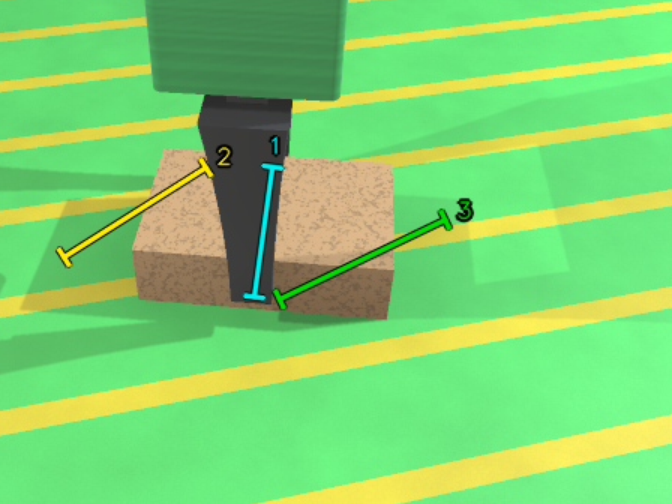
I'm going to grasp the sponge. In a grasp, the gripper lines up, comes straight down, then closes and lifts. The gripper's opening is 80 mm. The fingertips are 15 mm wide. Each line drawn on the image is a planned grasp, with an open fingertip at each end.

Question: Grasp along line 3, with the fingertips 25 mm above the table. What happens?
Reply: It slips out as the fingers close.
